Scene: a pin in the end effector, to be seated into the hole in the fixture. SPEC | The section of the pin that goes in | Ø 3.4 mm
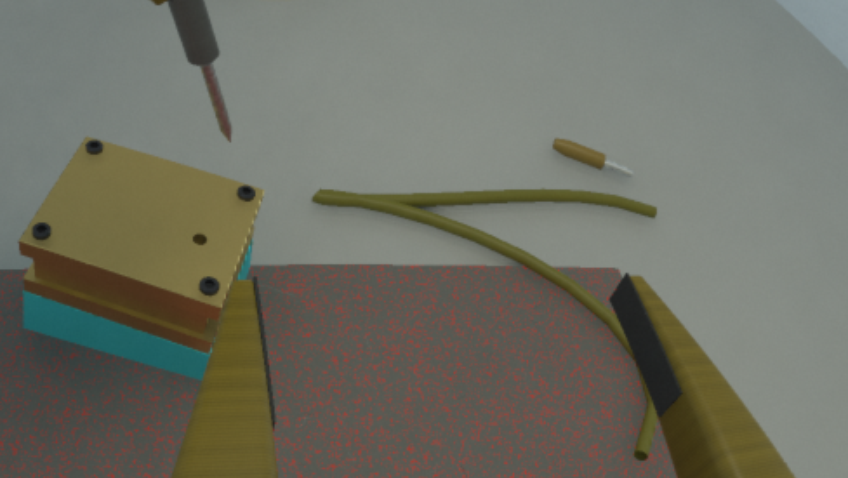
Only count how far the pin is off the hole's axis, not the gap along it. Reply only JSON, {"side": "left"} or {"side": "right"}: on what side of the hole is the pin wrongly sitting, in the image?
{"side": "right"}
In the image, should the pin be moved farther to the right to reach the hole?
No
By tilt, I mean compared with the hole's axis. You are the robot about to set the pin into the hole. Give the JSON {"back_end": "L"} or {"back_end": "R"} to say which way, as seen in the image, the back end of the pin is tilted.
{"back_end": "L"}
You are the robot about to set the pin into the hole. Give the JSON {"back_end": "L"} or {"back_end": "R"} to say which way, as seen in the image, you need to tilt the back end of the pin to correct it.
{"back_end": "R"}
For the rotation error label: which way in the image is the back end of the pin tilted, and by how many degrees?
Left, 20°
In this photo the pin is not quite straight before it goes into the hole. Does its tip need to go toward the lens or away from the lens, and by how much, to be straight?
Toward the lens, 5°
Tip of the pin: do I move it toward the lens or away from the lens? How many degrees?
Toward the lens, 5°
